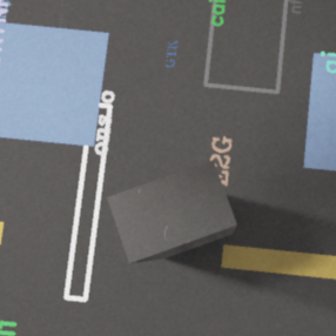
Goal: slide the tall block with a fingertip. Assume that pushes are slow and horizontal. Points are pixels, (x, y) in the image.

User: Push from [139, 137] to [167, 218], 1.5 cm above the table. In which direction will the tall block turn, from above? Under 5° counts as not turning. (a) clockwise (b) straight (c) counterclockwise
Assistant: c
